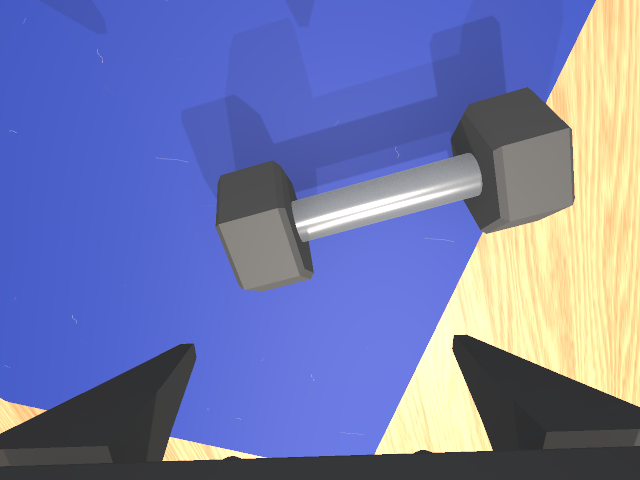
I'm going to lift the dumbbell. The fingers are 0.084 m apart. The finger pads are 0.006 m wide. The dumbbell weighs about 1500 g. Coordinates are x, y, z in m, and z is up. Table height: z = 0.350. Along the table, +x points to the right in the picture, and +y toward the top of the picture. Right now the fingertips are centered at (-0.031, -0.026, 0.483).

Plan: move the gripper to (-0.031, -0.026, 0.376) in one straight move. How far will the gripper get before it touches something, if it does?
About 0.070 m

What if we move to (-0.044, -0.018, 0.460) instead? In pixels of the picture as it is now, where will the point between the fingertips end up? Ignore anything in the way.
(289, 290)

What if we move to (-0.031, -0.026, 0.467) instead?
(323, 318)

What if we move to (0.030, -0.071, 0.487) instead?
(492, 455)

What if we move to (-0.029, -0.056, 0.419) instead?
(326, 318)

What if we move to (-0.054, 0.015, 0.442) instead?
(264, 193)

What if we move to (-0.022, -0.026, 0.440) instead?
(343, 284)

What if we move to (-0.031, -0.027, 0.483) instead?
(324, 347)
